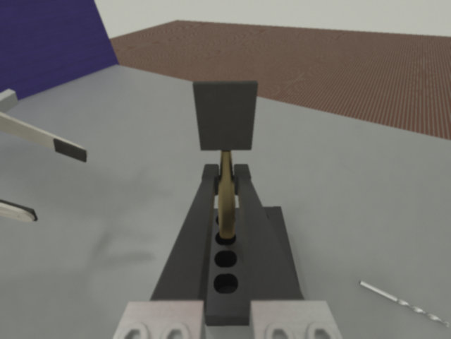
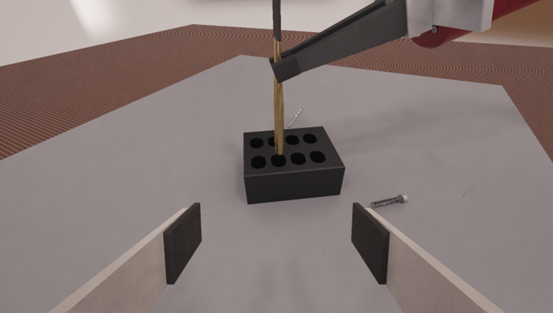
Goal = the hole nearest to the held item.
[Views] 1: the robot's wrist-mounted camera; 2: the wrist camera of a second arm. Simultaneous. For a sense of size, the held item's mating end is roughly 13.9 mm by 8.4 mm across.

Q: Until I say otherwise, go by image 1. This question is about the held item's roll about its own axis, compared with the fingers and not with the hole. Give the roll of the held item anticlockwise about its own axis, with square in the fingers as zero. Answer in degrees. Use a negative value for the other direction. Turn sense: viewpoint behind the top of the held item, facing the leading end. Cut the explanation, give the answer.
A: 0
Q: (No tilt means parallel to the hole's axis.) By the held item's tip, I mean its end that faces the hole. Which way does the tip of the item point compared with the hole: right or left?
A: Left
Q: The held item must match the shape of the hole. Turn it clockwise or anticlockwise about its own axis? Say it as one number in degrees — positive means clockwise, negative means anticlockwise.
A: 0
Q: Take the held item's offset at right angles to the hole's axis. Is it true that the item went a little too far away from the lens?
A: No
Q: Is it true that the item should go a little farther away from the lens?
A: Yes
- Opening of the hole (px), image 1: [225, 237]
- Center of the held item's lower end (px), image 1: [227, 236]
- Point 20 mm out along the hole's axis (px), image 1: [224, 227]
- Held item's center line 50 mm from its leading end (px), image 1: [226, 204]
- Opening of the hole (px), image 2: [278, 160]
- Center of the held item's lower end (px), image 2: [279, 153]
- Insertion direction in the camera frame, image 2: [0.02, 0.79, 0.61]
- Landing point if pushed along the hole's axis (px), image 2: [279, 159]
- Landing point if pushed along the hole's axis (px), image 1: [227, 239]
